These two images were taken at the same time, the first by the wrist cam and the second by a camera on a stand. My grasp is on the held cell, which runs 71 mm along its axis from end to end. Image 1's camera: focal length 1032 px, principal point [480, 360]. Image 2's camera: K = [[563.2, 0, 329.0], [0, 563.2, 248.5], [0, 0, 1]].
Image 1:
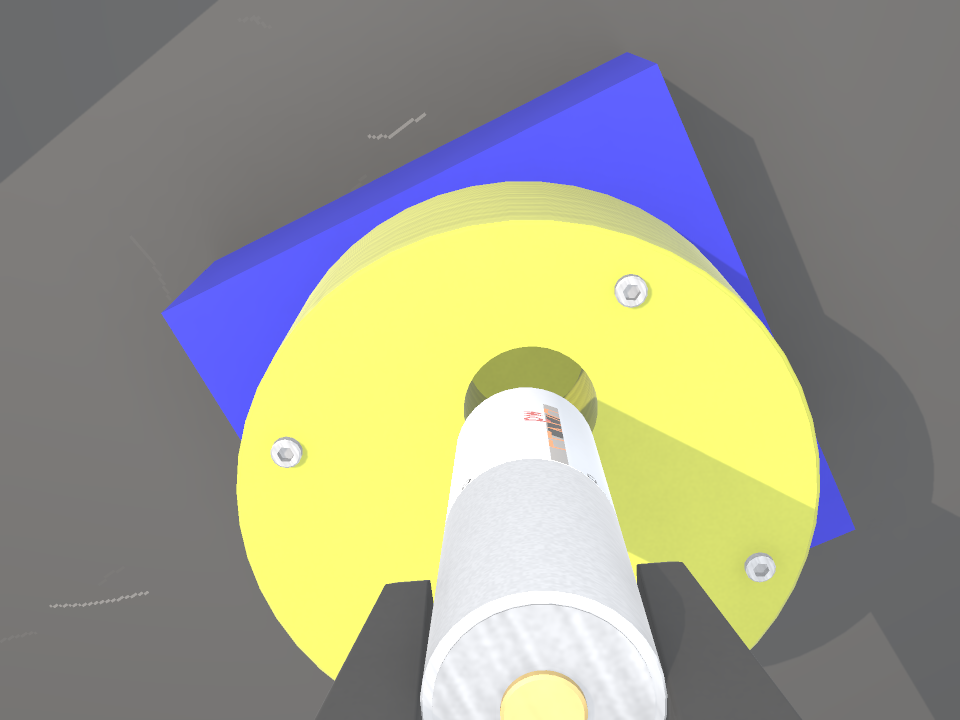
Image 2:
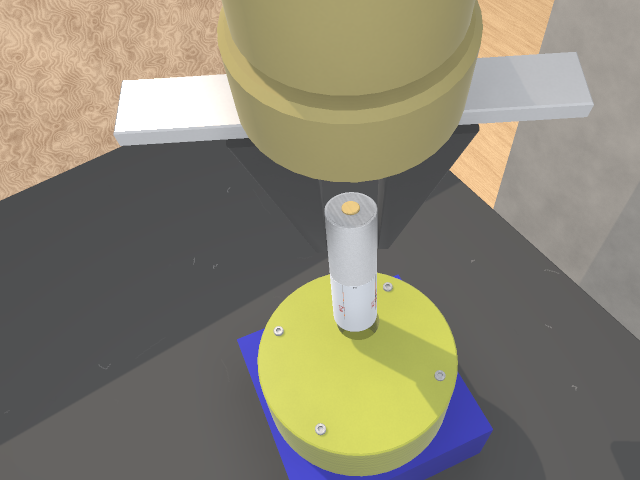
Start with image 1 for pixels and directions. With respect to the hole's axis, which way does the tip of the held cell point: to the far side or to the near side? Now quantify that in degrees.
7° to the far side

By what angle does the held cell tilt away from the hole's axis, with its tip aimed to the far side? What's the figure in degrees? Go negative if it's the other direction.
7

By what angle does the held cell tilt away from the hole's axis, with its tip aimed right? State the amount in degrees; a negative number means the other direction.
0

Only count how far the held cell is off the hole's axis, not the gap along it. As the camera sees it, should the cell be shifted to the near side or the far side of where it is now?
the near side

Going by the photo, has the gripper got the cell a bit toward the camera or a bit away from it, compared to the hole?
A bit away from the camera, 2.4 mm.

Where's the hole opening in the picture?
[530, 410]

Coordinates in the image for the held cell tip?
[525, 454]

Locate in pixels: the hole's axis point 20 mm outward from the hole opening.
[536, 463]

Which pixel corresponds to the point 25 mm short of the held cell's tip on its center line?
[529, 514]

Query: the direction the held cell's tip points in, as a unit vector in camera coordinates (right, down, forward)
[0.02, -0.22, 0.98]

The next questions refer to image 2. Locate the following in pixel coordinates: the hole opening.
[358, 320]

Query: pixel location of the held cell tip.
[355, 314]

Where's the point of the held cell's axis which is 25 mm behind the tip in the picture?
[353, 281]

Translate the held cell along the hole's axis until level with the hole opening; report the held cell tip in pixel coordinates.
[355, 325]

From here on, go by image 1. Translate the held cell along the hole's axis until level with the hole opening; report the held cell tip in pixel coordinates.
[523, 424]

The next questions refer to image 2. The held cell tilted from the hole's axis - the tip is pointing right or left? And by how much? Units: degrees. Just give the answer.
1° right

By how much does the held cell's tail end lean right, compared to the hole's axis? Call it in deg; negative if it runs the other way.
-1
